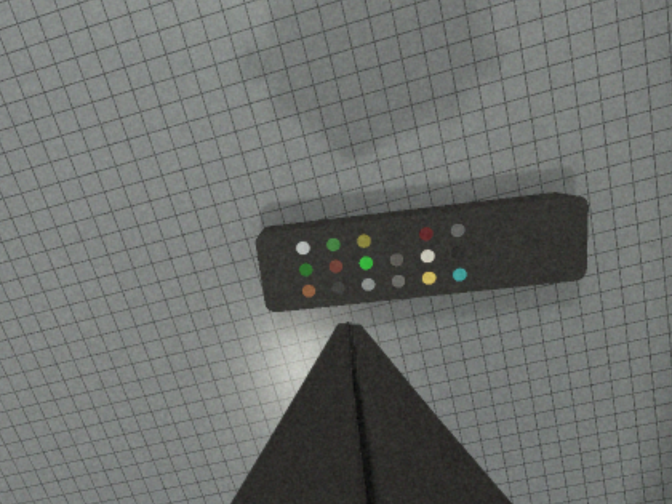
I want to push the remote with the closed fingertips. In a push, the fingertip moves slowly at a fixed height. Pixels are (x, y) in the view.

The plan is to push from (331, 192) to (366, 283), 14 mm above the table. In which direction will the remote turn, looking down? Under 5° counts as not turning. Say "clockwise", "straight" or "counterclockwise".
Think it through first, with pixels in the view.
In the view, it goes mostly down.
The center of mass is at (415, 252).
The push's line passes left of the center of mass.
Pushing down, left of the center of mass, turns it counterclockwise.
Answer: counterclockwise
